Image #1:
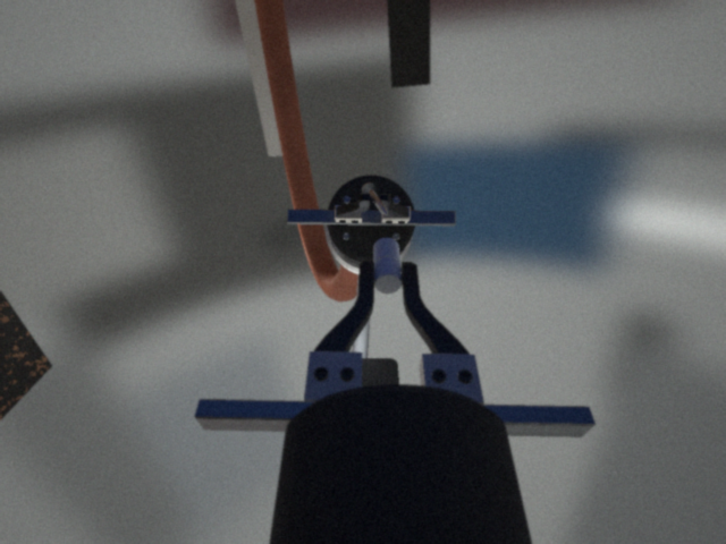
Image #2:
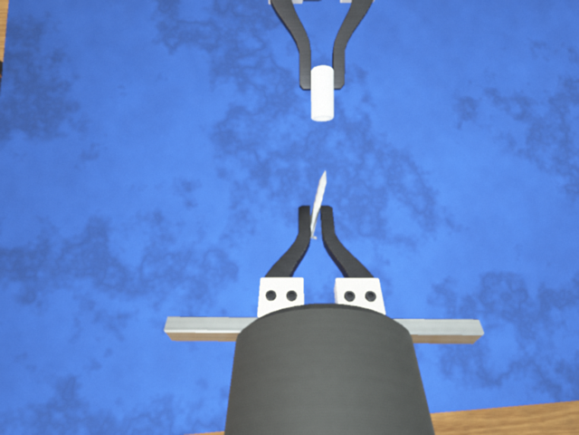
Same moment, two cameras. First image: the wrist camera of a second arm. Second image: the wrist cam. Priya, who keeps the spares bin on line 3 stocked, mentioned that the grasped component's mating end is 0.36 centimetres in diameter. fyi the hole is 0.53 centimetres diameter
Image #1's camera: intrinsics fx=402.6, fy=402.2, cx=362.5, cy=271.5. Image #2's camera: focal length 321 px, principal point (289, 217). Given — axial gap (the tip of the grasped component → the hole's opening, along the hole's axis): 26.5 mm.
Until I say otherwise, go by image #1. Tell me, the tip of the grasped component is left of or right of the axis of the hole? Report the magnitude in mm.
1.2 mm right

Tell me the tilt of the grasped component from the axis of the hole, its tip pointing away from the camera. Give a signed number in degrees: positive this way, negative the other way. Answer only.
-7.0

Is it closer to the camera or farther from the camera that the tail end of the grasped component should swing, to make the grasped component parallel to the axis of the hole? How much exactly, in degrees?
7.0 degrees closer

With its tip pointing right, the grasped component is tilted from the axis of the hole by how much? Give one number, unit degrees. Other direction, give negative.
+15.3

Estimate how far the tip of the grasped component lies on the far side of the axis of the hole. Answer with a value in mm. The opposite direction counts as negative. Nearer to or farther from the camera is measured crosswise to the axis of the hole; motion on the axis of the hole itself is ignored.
+0.3
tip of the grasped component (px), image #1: (386, 214)
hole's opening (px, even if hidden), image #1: (386, 247)
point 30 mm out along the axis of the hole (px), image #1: (384, 210)
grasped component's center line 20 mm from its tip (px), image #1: (375, 199)
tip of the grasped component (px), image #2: (325, 171)
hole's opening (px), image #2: (322, 118)
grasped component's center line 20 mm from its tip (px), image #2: (316, 209)
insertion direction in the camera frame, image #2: [-0.01, -1.00, -0.02]
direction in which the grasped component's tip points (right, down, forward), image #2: [0.24, -0.96, 0.12]
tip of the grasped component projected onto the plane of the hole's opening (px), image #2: (324, 118)
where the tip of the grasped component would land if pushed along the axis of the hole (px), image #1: (388, 247)

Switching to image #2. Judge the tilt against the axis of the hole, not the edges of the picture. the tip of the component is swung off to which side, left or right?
right
